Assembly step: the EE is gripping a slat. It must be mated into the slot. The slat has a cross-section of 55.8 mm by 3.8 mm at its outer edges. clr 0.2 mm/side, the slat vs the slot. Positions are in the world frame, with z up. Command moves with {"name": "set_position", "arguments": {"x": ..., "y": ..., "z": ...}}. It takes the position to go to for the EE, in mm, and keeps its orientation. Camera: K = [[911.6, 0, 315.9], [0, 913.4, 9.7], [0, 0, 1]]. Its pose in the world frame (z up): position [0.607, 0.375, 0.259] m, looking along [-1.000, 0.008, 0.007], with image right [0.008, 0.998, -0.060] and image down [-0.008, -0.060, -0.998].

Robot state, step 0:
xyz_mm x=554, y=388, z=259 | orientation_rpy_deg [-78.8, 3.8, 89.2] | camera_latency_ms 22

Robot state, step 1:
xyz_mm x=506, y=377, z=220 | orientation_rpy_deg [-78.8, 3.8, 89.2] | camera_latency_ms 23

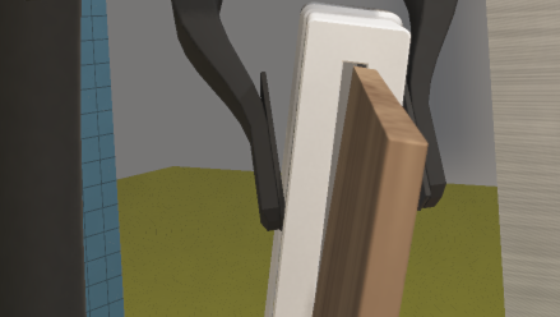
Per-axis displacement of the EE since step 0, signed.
x=-48, y=-11, z=-39

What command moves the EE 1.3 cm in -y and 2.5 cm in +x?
{"name": "set_position", "arguments": {"x": 531, "y": 364, "z": 220}}

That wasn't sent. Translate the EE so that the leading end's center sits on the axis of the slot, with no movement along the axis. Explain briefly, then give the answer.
Now at x=506, y=377, z=220
Move by x=0, y=0, z=-1
x: 506 + 0 = 506
y: 377 + 0 = 377
z: 220 - 1 = 219
Answer: {"name": "set_position", "arguments": {"x": 506, "y": 377, "z": 219}}

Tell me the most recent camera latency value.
23 ms
